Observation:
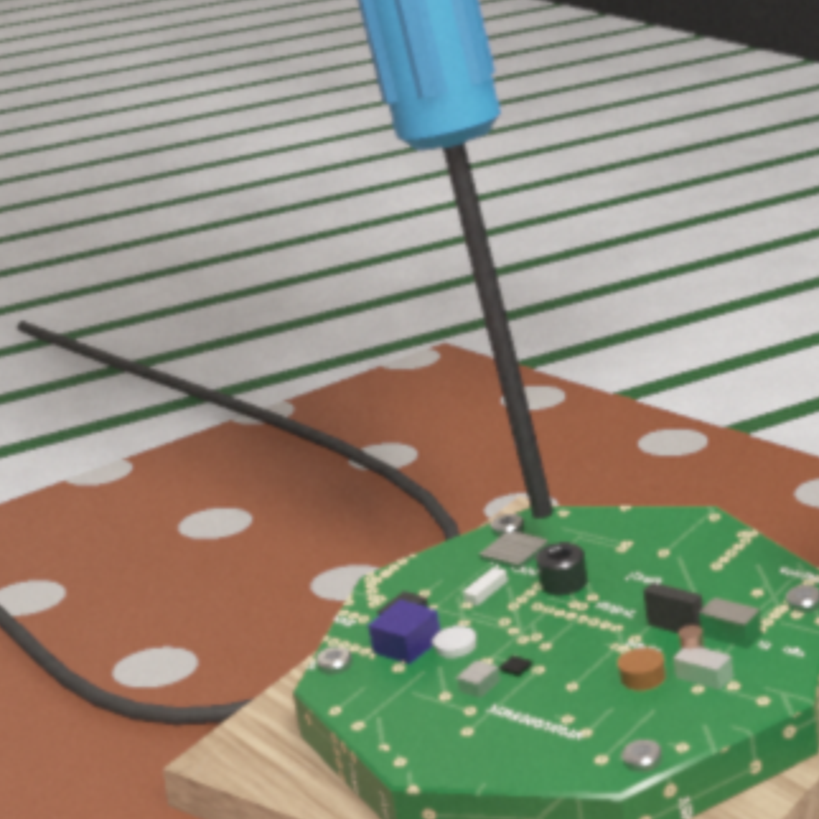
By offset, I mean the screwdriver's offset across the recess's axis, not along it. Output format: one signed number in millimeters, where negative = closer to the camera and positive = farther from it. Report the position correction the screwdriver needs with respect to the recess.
-12.4
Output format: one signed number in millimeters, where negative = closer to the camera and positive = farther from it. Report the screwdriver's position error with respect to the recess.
12.4
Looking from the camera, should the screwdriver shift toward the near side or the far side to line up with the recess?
Near side
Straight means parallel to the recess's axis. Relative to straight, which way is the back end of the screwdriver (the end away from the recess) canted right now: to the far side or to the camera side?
Far side
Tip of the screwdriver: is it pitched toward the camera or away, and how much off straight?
Toward, 11°
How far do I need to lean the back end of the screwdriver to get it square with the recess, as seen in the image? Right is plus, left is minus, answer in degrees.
5°
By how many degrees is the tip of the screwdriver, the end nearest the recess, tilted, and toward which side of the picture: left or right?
5° to the right
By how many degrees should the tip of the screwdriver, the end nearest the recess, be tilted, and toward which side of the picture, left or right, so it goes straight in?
5° to the left
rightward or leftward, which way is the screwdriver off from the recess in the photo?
leftward
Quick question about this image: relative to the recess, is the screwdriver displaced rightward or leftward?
It's displaced leftward.
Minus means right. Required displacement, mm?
-1.9 mm
